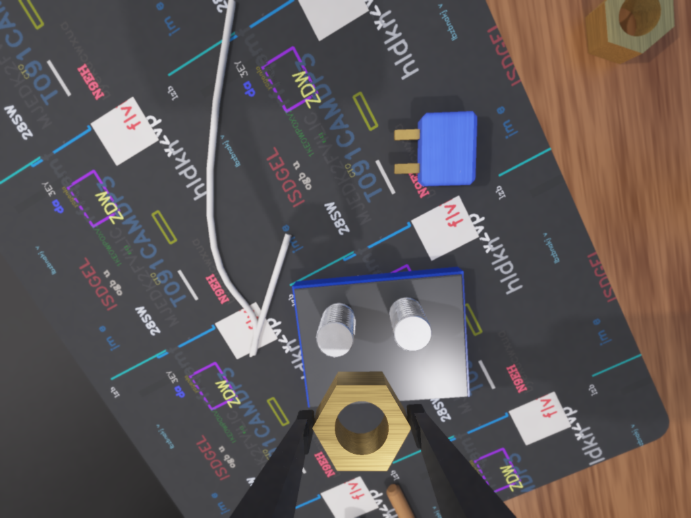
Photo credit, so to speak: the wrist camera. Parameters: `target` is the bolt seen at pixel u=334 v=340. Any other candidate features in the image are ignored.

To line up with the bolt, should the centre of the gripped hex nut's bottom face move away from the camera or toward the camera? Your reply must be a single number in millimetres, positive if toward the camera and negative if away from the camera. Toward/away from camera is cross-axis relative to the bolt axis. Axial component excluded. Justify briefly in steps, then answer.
Leading end at (360, 409), bolt at (334, 340)
Gap along the axis ≈ 45.2 mm
Pushed straight on, it lands at (361, 366)
Its miss has a component of 24.2 px away from the camera
Scale that way ≈ 1.51 px/mm
Offset = 24.2 / 1.51 = 16.0 mm
So: 16.0
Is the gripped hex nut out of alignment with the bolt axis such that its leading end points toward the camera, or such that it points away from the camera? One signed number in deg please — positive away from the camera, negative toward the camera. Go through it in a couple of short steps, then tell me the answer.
Leading end at (360, 409)
20 mm back along its center line: (361, 427)
If it were straight, that would be at (360, 435)
The difference has a component of 7.2 px toward the camera
At about 1.99 px/mm, that's 7.2 / 1.99 = 3.6 mm
Its tail end leans asin(3.6 / 20) = 10° that way, so its leading end points away from the camera
So: 10
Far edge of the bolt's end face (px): (333, 356)
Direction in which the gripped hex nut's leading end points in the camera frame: [0.01, 0.00, 1.00]
